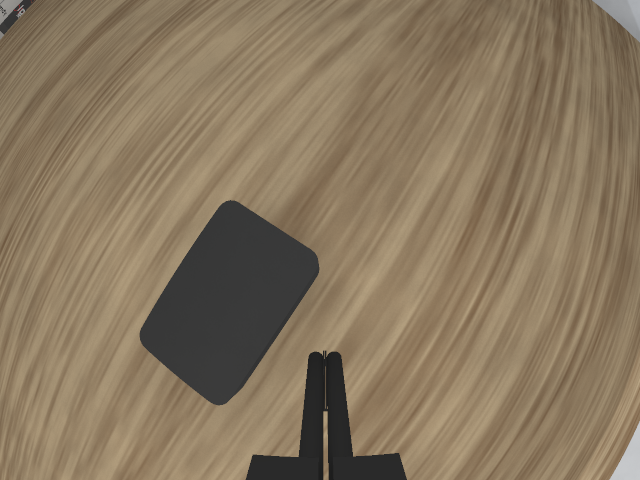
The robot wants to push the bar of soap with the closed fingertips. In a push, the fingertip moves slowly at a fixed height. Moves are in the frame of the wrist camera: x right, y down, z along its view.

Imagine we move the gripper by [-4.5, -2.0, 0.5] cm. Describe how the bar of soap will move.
It slides, and turns clockwise by about 15° (seen from above).

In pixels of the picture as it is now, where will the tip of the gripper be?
[234, 328]

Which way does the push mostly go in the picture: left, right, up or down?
left
